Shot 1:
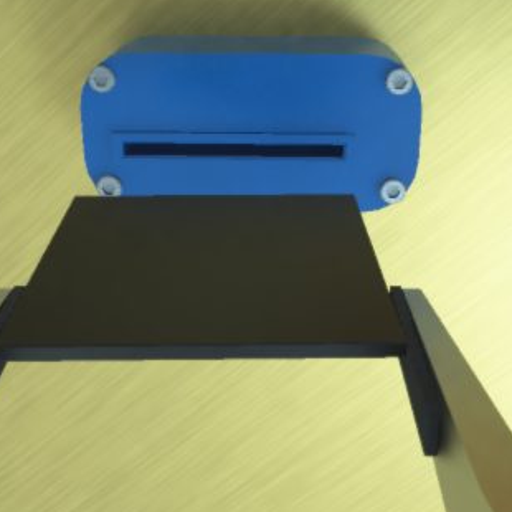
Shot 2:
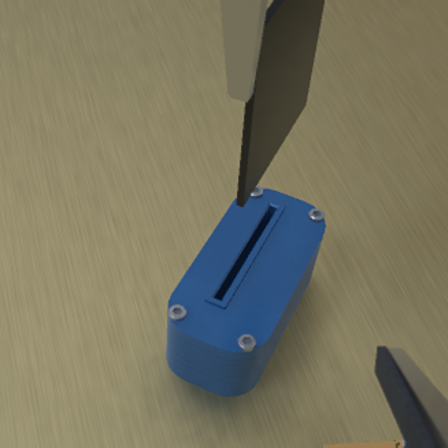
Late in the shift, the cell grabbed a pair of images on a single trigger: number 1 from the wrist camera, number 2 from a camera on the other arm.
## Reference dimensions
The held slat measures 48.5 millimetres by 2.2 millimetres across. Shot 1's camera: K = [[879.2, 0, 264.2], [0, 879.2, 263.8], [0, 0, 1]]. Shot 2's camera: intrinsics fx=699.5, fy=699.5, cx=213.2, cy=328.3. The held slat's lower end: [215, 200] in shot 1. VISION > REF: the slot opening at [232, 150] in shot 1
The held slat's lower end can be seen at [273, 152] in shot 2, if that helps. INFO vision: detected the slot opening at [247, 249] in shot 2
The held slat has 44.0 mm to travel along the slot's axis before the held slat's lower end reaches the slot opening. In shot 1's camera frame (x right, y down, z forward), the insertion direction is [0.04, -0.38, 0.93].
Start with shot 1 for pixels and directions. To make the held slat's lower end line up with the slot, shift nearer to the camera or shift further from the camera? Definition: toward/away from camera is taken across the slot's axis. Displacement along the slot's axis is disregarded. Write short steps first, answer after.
Shot 1: leading end at [215, 200], slot at [232, 150]
Shot 2: leading end at [273, 152], slot at [247, 249]
Let g be the gap along the axis, d the offset away from shot 1's camera, and s the offset to the right in shot 1
s ≈ -0.6 mm
In shot 1 it looks 9.1 mm out along the axis: 0.27 g + 0.96 d + 0.01 s = 9.1
In shot 2 it looks 29.2 mm out along the axis: 0.68 g + 0.39 d - 0.62 s = 29.2
Solving: g = 44.1 mm, d = -2.9 mm
Answer: further
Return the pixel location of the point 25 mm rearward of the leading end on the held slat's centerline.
[210, 255]
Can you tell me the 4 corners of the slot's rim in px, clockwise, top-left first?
[122, 143], [343, 145], [343, 158], [122, 155]
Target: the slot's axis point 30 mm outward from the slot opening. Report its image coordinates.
[221, 191]
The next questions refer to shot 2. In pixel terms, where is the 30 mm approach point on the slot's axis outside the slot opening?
[258, 184]
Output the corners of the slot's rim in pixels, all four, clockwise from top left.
[270, 204], [277, 206], [221, 299], [213, 296]
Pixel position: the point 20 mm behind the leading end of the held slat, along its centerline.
[280, 97]
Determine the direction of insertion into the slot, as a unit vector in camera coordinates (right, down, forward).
[-0.08, 0.58, 0.81]
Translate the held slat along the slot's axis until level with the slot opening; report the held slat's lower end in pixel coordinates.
[254, 252]
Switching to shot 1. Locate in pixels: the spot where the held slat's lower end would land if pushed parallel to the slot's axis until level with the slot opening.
[233, 138]
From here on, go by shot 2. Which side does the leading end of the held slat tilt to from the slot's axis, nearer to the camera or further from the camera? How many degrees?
3° further
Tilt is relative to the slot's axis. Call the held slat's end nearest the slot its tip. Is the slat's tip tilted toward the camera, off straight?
No.
